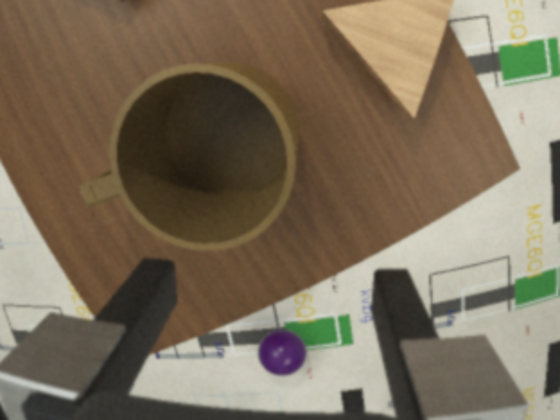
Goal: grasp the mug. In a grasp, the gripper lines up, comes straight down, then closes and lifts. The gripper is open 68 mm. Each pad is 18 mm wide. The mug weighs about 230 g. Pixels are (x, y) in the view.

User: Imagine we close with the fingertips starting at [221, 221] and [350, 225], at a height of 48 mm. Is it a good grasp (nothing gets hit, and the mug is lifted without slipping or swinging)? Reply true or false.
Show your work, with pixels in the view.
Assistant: Way in: a finger hits the mug at [182, 239].
Answer: false
